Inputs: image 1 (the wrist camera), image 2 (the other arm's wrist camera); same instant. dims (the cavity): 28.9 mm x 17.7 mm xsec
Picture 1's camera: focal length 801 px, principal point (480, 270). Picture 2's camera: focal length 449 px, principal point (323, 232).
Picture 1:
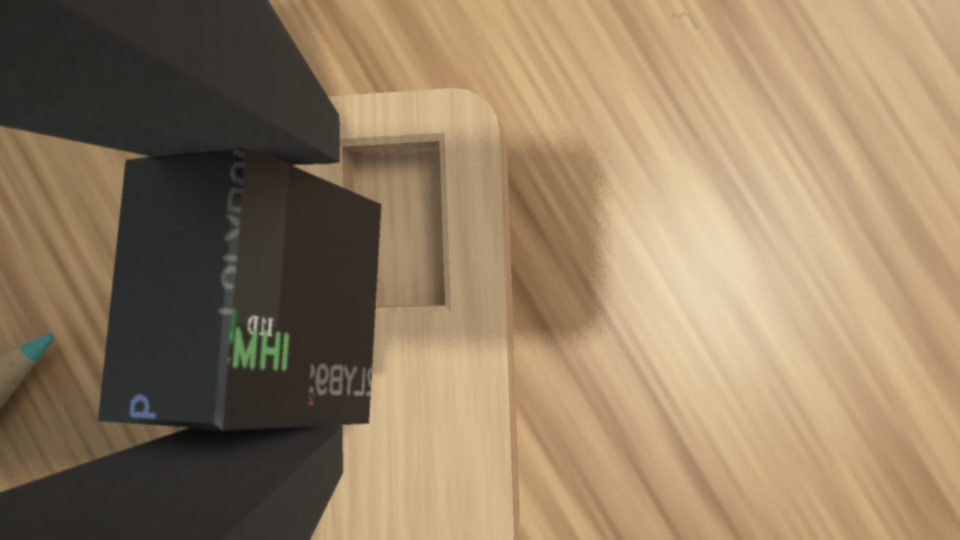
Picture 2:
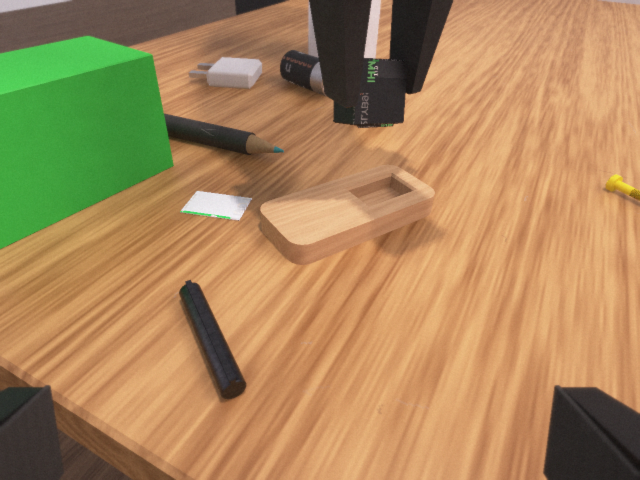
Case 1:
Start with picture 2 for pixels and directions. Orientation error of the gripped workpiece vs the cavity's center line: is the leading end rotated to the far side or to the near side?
Near side
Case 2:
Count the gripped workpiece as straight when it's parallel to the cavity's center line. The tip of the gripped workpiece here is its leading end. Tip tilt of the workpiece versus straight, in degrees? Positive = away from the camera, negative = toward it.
-19°
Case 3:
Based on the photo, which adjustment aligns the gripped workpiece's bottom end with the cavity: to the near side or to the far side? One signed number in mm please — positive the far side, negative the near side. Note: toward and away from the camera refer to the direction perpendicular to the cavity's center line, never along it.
9.0
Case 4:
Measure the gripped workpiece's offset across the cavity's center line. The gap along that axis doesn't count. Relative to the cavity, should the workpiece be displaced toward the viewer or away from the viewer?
Away from the viewer
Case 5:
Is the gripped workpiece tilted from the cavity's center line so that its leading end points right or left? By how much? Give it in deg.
3° right
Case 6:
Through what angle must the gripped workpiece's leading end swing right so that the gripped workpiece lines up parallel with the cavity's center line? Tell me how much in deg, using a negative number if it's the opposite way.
-3
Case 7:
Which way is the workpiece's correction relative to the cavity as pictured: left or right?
Right
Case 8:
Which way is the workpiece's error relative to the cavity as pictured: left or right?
Left
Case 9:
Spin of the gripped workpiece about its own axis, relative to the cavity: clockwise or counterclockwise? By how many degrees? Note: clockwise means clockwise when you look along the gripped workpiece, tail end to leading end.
2° clockwise
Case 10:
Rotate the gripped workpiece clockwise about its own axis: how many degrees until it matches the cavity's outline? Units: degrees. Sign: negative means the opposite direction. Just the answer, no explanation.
-2
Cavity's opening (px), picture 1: (391, 225)
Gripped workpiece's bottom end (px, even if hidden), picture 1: (324, 312)
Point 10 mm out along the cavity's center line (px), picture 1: (376, 222)
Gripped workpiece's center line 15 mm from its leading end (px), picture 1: (245, 298)
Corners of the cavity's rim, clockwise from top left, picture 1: (339, 145), (438, 139), (443, 306), (345, 309)
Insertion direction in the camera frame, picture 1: [0.14, -0.01, 0.99]
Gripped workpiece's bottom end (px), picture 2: (368, 123)
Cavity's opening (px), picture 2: (381, 188)
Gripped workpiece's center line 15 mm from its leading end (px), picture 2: (370, 87)
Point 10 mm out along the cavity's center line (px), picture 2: (383, 171)
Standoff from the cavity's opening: 38.3 mm
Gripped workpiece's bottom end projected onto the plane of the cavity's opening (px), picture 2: (361, 196)
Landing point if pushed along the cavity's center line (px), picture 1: (396, 299)
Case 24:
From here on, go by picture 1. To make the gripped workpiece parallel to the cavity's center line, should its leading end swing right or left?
Left
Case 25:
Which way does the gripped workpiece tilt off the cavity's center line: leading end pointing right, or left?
Right
